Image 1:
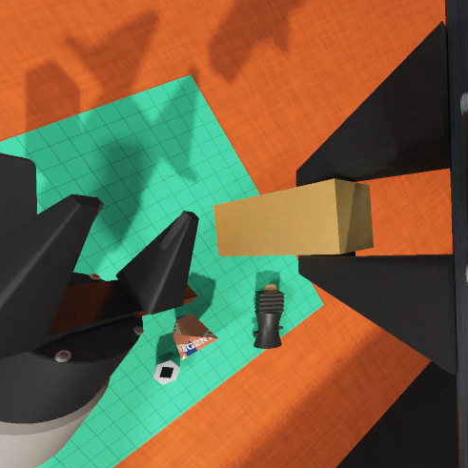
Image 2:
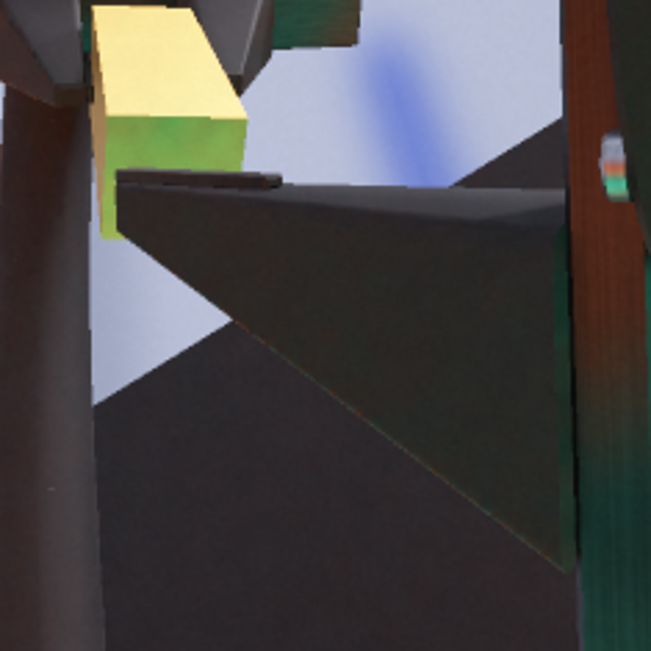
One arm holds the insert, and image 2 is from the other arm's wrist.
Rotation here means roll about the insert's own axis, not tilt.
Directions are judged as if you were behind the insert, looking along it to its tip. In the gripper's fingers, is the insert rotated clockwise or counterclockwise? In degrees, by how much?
counterclockwise, 5°
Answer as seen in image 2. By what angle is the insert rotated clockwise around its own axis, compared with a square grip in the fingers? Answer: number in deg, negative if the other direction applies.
5
